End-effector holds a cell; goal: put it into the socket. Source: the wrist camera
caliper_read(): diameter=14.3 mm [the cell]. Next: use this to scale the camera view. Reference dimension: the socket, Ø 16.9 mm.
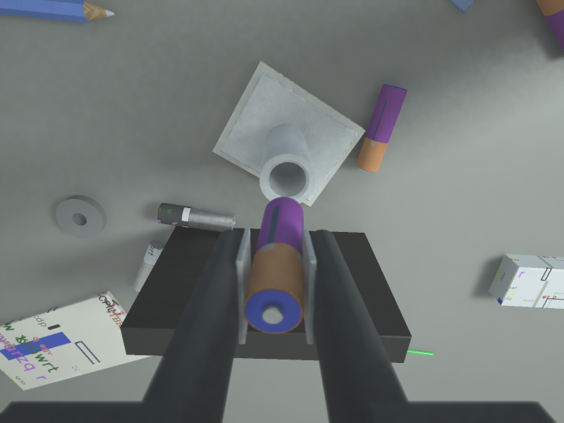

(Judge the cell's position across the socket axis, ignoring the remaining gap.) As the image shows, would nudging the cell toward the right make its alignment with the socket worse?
No
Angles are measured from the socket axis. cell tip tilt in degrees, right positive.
4
